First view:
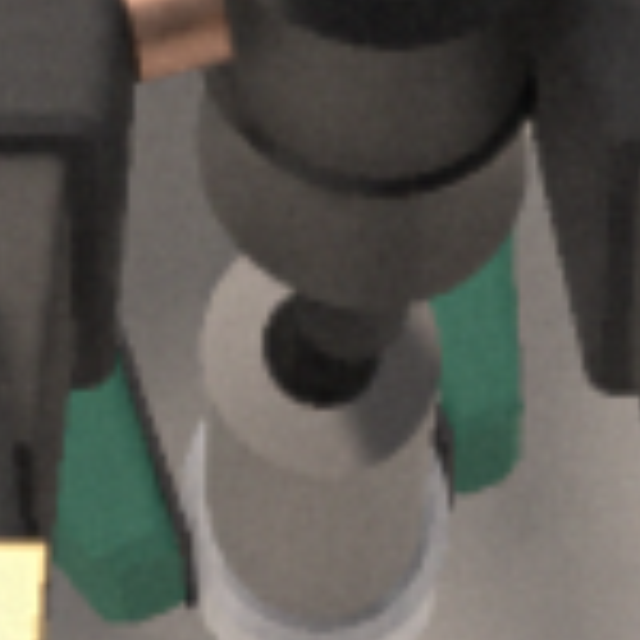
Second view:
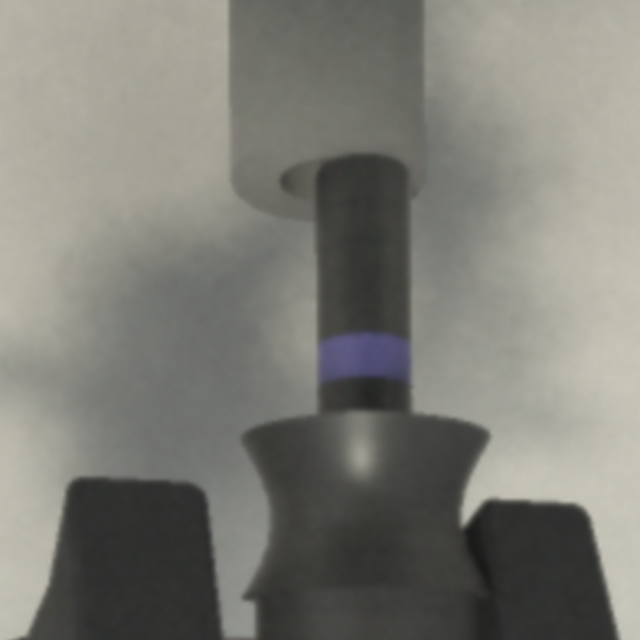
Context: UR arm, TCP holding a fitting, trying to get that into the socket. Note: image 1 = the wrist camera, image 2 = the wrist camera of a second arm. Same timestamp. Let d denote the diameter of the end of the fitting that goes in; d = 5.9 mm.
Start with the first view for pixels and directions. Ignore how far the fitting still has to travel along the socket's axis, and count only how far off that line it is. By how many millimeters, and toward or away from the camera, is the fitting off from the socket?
2 mm away from the camera.
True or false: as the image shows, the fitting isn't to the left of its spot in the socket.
True
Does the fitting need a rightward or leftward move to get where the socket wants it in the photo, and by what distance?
Leftward, 1 mm
